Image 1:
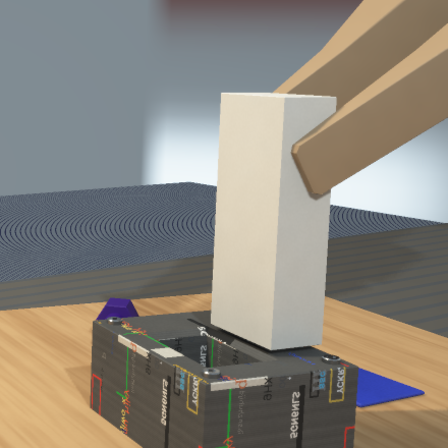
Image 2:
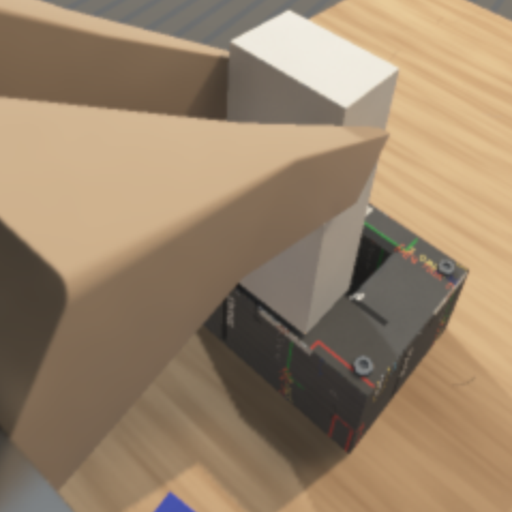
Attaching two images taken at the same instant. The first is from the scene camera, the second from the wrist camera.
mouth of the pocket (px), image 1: (208,346)
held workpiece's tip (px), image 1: (264,334)
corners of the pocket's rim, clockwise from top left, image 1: (151,334), (207,329), (269,358), (209,365)
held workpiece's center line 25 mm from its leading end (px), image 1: (268,258)
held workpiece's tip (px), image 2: (284,278)
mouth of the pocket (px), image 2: (330,239)
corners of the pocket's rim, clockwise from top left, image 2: (266,229), (311,193), (393,249), (351,293)
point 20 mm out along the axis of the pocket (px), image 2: (338,194)
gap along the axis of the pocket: 2 mm
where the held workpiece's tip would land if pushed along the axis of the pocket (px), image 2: (284,283)
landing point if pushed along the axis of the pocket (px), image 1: (263,340)

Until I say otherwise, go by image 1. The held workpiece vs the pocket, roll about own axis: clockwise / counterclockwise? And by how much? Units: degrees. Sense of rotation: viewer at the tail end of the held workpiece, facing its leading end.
1.3 deg counterclockwise

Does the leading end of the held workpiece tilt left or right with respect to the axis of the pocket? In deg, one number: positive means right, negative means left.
0.0

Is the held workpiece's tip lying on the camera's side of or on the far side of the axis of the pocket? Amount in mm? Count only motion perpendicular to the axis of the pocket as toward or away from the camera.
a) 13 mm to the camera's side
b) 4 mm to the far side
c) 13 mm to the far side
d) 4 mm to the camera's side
c

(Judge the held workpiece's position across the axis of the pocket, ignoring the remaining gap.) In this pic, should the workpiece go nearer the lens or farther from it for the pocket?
Nearer
